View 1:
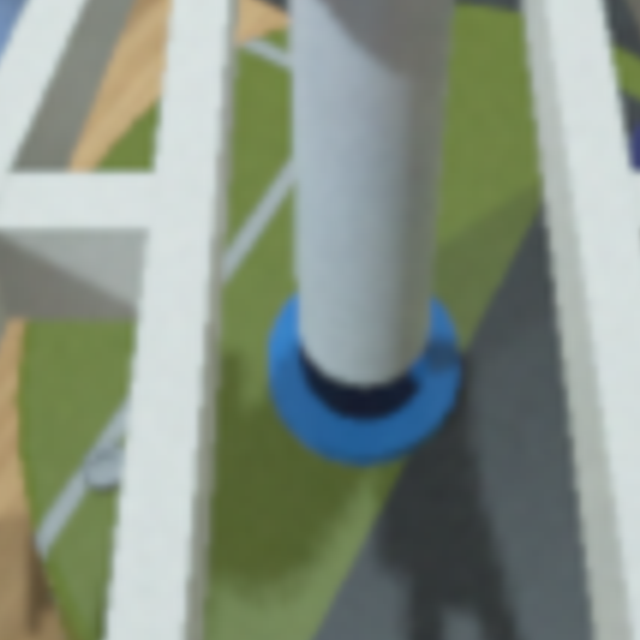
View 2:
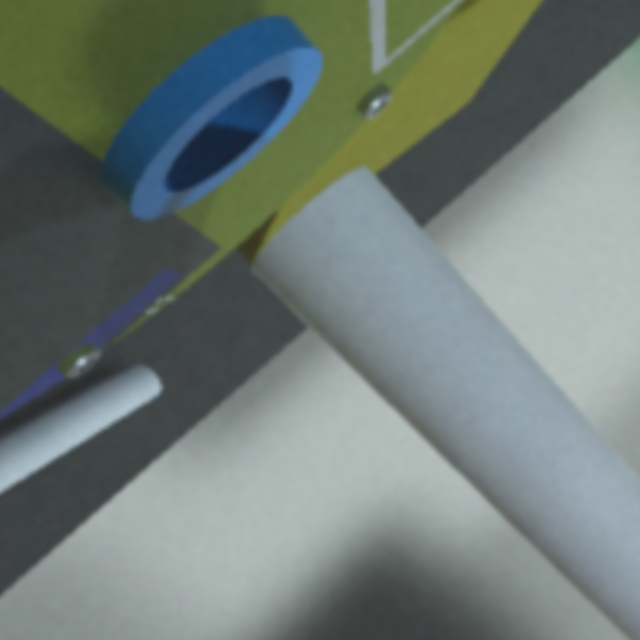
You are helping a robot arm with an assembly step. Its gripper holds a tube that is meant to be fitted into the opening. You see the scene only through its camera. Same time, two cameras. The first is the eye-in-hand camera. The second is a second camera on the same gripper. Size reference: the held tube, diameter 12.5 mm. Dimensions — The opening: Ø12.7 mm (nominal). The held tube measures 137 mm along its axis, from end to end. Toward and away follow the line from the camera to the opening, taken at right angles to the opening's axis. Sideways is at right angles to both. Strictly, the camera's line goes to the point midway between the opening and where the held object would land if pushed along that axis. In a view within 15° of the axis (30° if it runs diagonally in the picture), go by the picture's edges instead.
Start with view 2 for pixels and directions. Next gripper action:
It's lined up and straight, so slide it straight in.
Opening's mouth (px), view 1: (364, 355)
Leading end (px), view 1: (364, 318)
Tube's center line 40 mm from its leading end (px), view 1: (370, 62)
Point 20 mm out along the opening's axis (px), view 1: (367, 245)
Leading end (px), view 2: (310, 220)
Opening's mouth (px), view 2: (230, 136)
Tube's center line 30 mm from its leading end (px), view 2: (572, 496)
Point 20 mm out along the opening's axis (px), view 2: (436, 353)
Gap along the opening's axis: 7 mm
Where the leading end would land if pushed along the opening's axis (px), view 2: (230, 135)
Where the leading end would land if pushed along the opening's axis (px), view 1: (363, 355)
